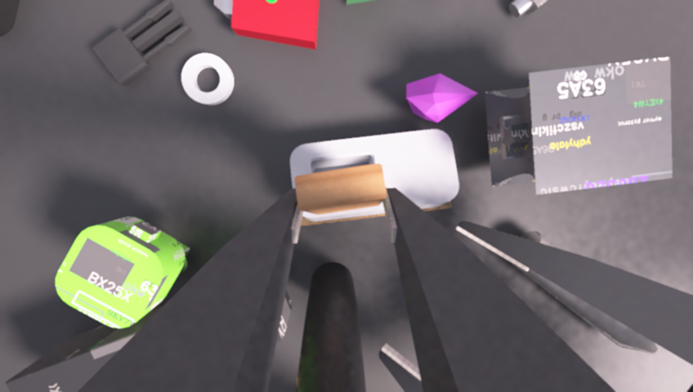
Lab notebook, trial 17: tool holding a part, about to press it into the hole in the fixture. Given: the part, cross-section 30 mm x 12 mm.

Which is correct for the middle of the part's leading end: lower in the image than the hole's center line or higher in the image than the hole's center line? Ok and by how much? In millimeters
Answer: lower, 15.9 mm
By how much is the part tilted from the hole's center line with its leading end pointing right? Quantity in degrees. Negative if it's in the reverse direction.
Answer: 3
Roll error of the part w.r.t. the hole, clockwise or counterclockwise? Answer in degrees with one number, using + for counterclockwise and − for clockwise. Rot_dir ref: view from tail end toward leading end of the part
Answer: 1
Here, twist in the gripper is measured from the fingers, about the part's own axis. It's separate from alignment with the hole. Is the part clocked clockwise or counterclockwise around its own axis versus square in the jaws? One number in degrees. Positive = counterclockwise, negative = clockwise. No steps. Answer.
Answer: 8
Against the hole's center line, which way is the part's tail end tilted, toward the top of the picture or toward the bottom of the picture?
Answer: down
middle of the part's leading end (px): [346, 197]
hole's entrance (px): [342, 170]
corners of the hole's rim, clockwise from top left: [309, 160], [372, 153], [375, 179], [312, 187]
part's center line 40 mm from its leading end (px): [341, 188]
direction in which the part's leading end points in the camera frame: [0.04, 0.08, 1.00]
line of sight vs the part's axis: 5°
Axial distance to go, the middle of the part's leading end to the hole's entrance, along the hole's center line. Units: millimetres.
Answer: Unclear from nearly end-on: roughly 7 to 26 mm. A side view would help.
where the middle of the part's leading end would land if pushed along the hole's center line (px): [346, 201]
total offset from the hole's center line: 16.0 mm
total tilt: 5°
